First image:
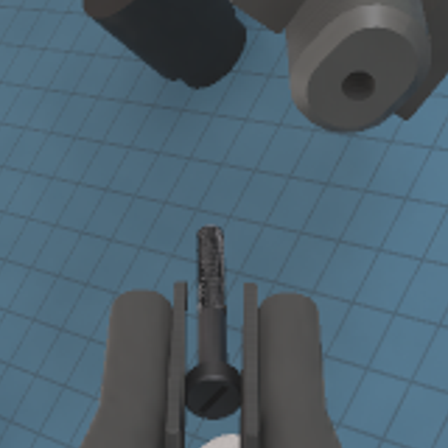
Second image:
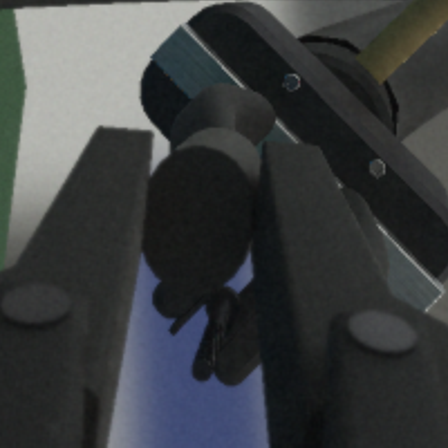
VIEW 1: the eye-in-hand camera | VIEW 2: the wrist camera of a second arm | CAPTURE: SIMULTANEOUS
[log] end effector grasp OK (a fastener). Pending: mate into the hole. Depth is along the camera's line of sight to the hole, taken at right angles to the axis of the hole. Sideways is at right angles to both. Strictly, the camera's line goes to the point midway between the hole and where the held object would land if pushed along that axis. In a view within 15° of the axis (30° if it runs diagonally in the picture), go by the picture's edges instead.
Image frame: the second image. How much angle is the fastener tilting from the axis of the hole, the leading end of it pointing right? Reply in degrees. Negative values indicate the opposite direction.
1
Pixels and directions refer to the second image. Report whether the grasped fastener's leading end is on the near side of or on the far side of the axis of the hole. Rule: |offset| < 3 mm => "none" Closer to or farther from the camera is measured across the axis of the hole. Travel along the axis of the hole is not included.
far side
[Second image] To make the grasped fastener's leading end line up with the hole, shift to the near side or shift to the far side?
near side
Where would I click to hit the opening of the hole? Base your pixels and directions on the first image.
(358, 86)
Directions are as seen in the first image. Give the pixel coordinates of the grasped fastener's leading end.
(210, 235)
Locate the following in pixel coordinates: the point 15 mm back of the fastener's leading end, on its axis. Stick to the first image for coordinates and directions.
(212, 320)
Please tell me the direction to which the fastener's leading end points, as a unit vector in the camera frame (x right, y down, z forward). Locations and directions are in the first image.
[-0.06, -0.58, 0.81]
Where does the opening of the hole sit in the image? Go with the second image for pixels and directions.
(213, 193)
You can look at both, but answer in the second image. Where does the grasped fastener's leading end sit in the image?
(201, 370)
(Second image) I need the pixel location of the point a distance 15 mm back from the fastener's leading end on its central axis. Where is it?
(215, 329)
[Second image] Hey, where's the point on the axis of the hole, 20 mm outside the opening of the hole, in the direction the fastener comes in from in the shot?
(229, 168)
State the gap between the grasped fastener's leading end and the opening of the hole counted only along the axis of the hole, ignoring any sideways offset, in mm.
1.9
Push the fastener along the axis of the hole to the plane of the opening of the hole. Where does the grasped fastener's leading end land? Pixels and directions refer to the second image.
(199, 376)
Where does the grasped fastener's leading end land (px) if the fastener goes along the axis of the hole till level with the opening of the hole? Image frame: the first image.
(210, 225)
